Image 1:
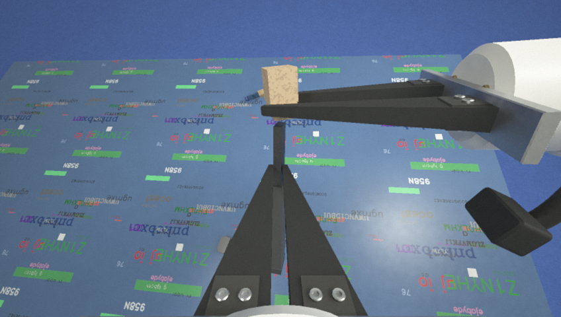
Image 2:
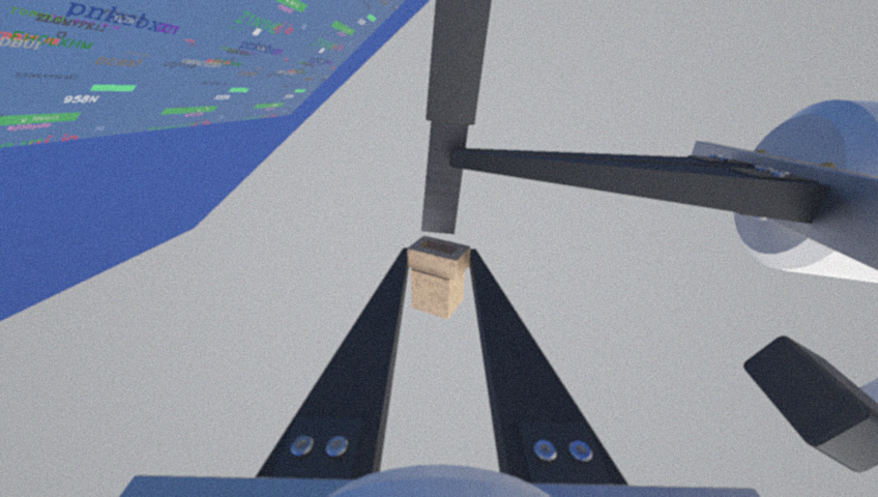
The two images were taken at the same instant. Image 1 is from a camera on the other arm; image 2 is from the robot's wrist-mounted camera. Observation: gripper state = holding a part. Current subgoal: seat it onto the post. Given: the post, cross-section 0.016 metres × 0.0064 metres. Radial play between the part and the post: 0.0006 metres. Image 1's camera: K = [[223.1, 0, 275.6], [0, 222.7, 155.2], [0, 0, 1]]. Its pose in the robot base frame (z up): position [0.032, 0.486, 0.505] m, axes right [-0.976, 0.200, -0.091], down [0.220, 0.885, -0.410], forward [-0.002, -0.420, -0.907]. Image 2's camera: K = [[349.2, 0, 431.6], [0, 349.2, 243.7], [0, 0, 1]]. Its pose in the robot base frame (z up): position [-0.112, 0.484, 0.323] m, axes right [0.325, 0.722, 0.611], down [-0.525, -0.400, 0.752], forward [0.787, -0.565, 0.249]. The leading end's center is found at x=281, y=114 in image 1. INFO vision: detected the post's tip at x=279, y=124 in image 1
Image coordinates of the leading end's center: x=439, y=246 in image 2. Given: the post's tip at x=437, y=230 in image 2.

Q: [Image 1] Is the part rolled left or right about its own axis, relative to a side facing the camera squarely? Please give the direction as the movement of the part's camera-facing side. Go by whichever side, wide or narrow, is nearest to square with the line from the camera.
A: right
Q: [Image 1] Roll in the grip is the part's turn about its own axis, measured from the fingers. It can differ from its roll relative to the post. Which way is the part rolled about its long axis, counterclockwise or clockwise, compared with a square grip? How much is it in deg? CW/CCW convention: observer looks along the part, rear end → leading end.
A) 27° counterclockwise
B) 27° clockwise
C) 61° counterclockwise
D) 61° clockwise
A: A
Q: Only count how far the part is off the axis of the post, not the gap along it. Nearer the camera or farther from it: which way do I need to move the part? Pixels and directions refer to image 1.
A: Farther from it.
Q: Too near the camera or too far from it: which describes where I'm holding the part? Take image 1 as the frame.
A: Too near the camera.
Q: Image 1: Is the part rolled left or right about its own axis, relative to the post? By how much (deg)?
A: right, 27°
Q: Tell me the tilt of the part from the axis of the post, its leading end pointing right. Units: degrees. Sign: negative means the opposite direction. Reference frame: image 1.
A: 5
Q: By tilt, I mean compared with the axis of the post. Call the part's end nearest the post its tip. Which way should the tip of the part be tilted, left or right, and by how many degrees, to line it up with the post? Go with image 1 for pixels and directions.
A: Left, 5 degrees
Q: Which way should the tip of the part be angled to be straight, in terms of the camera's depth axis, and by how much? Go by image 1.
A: Toward the camera, 4°
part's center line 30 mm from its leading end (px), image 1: x=278, y=71
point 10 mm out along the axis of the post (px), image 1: x=279, y=111
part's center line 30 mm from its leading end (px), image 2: x=438, y=298
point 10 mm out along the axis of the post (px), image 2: x=435, y=249
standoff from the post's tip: 8 mm
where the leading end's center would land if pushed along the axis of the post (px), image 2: x=440, y=232
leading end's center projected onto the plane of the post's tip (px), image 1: x=281, y=124
